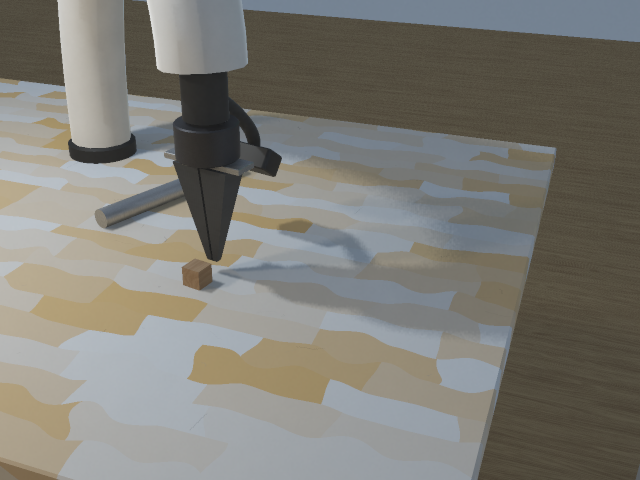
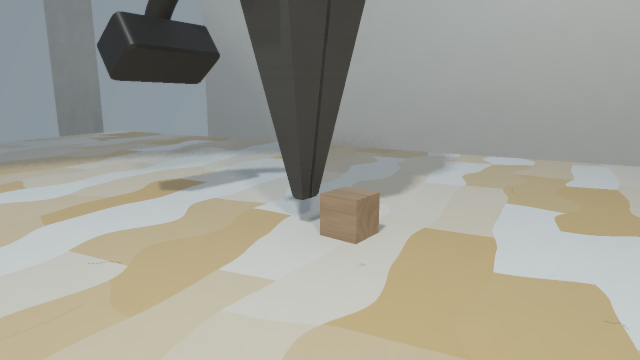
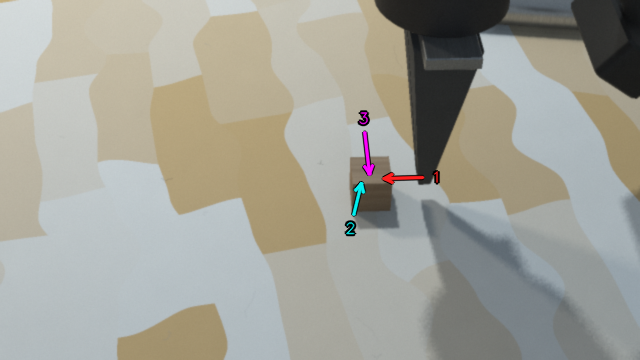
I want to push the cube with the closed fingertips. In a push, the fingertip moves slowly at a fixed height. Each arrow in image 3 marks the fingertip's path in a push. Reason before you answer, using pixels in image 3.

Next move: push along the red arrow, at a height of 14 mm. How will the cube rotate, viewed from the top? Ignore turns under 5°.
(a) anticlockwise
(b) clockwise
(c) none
Center of mass: [370, 184]
Path: [422, 177] to [384, 178]
The line of the push goes through the center of mass.
That leaves almost no lever to turn it.
Answer: c
